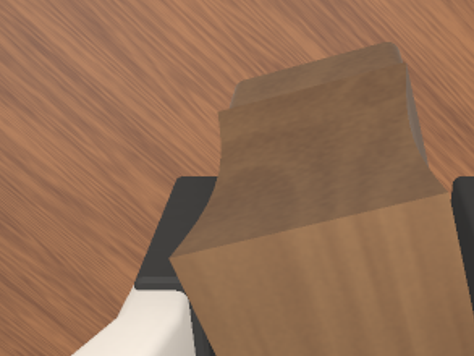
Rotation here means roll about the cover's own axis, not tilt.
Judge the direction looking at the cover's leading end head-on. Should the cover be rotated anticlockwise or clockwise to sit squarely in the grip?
anticlockwise

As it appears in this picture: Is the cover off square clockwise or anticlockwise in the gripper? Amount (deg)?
anticlockwise, 15°

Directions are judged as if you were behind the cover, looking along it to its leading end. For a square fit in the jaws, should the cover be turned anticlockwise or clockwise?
clockwise
